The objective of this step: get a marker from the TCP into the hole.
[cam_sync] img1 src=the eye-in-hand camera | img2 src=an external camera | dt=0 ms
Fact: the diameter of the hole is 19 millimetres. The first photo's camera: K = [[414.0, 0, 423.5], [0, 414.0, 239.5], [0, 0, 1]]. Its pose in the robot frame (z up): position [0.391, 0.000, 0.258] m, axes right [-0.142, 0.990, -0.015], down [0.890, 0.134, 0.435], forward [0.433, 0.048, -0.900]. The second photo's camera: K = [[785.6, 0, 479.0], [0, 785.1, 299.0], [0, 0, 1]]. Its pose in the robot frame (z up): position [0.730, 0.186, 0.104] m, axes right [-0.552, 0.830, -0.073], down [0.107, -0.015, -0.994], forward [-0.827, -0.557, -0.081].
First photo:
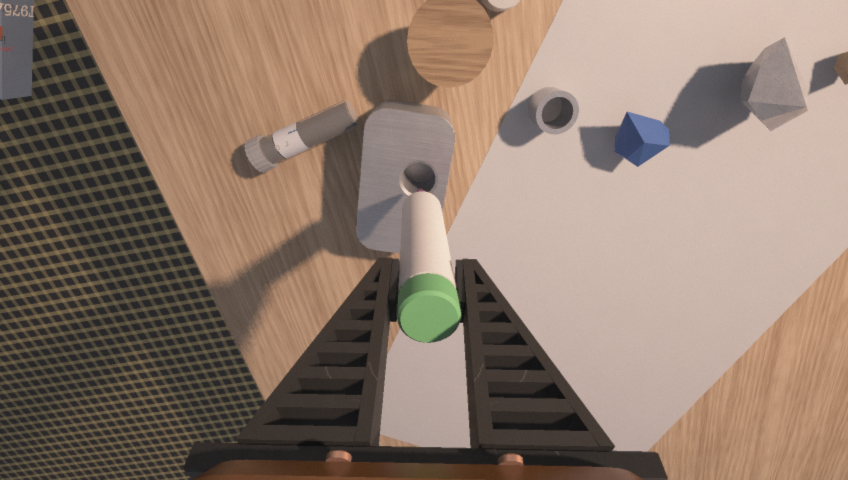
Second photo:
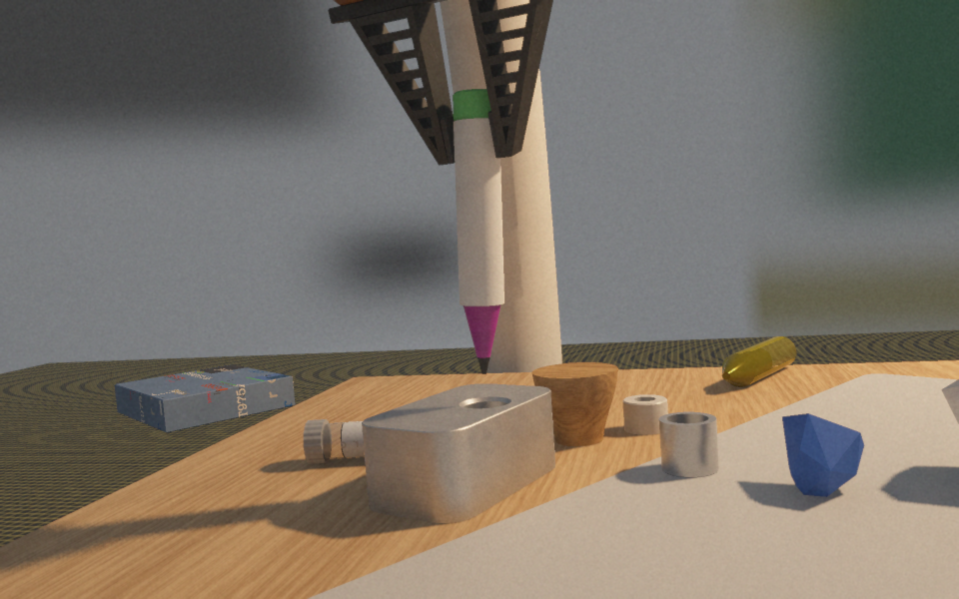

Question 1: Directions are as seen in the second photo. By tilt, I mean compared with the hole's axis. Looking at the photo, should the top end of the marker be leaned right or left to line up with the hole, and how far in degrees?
Left, 2°

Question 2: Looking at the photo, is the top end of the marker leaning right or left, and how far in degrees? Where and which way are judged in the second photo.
Right, 2°

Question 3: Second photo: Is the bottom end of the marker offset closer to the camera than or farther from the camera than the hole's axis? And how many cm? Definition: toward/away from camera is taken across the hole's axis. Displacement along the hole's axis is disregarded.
0.20 cm closer

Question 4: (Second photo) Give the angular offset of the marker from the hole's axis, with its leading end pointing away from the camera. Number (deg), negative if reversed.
+1
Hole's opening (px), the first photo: (418, 179)
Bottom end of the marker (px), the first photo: (420, 189)
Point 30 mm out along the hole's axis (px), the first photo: (417, 198)
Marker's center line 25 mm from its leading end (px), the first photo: (421, 206)
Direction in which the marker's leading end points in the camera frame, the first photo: [-0.03, -0.43, 0.90]
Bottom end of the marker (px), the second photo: (484, 374)
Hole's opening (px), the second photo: (485, 402)
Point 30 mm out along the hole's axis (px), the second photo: (480, 331)
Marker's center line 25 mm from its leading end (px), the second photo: (482, 314)
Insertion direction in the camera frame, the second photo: [0.07, 0.99, 0.08]
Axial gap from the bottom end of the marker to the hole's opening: 1.24 cm
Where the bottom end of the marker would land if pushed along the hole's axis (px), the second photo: (486, 403)
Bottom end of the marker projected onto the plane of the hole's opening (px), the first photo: (420, 182)
